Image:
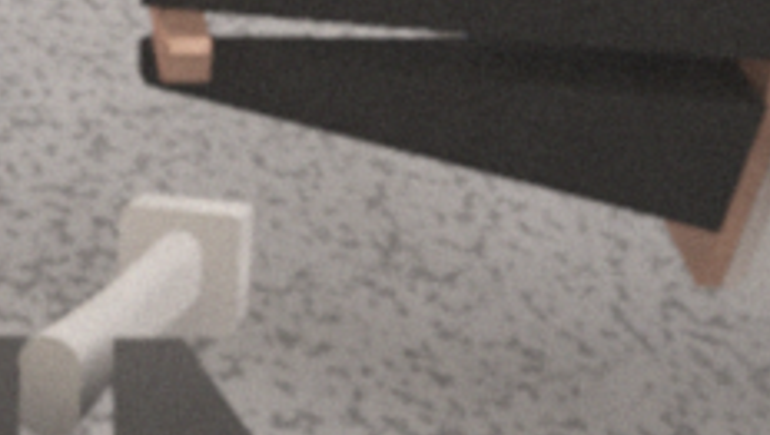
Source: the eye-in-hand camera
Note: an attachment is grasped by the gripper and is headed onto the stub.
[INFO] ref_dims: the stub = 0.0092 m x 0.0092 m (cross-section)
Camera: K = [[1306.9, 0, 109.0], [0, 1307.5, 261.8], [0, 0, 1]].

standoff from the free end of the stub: 55 mm
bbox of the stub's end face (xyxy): [167, 48, 207, 82]
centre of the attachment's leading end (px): [192, 256]
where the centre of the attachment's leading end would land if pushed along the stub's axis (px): [161, 84]
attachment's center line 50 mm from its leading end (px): [99, 342]
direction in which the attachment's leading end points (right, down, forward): [0.29, -0.21, 0.93]
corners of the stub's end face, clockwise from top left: [169, 48], [207, 48], [205, 81], [167, 82]
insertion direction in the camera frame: [-0.06, -0.60, 0.80]

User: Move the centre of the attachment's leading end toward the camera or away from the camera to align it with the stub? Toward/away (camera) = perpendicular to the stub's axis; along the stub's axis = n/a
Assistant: toward

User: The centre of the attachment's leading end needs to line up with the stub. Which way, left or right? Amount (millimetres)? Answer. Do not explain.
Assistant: right, 6 mm

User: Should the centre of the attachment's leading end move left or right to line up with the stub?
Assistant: right
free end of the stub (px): [187, 65]

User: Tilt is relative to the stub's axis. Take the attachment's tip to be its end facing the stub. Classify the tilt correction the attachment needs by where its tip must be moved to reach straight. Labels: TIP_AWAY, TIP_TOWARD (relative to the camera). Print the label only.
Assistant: TIP_TOWARD
